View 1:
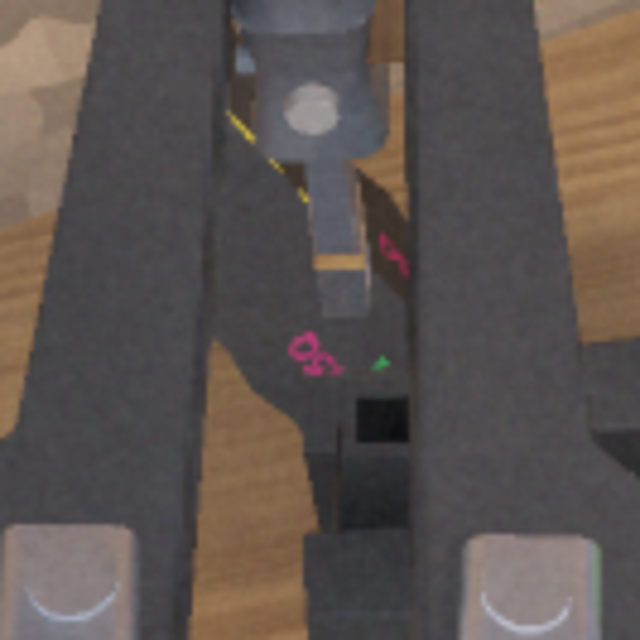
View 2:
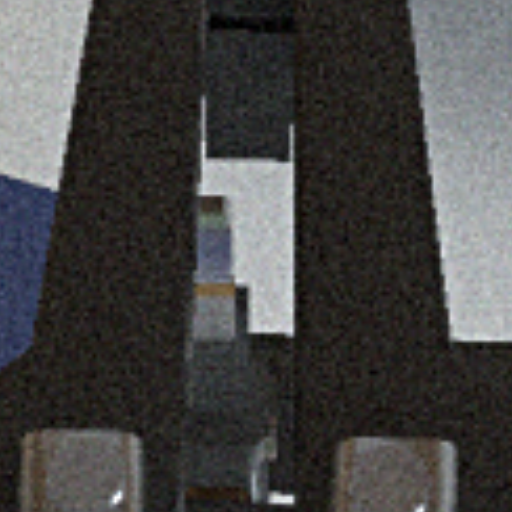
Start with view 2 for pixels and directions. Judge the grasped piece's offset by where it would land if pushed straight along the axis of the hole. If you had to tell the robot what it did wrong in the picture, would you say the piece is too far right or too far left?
I'd say it's too far left.
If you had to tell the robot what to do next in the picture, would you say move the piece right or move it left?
I'd say move it right.
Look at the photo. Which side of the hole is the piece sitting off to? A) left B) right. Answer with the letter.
A
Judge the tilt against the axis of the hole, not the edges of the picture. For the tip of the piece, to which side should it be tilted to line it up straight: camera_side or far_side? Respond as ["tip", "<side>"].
["tip", "far_side"]
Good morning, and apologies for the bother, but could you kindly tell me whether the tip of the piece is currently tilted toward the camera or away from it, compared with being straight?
Toward
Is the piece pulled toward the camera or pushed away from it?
pushed
